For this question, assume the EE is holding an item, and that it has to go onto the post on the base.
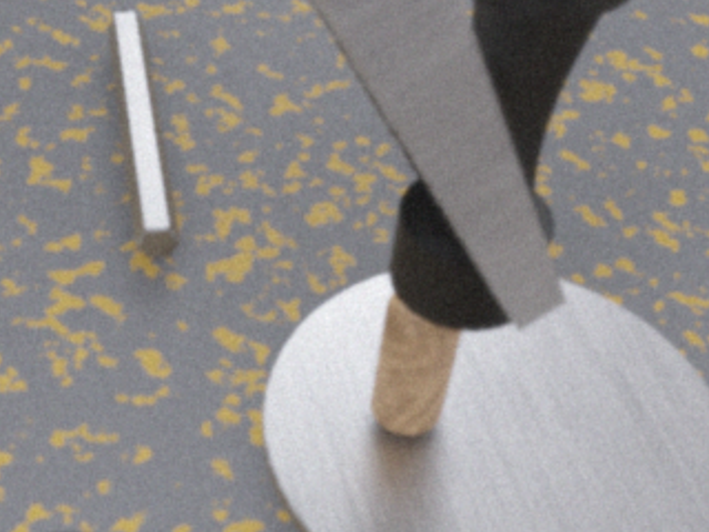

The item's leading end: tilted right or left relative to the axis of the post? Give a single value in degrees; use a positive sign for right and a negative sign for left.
0
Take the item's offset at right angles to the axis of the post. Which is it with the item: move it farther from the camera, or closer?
Move it farther from the camera, 12 mm.
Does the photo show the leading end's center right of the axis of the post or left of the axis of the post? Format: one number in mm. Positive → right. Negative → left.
4
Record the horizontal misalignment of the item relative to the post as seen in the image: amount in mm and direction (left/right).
4 mm right
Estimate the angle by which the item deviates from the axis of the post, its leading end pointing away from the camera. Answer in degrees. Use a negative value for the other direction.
0
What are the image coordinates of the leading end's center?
(461, 281)
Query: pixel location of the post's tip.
(427, 302)
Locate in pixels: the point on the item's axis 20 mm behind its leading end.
(489, 161)
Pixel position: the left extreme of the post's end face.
(399, 296)
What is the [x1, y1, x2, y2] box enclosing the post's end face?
[399, 282, 456, 322]
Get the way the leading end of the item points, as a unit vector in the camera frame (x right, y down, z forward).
[-0.06, 0.59, 0.81]
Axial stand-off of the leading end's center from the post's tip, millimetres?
16 mm
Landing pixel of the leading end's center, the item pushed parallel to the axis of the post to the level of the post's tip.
(442, 360)
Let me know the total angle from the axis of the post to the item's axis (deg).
0
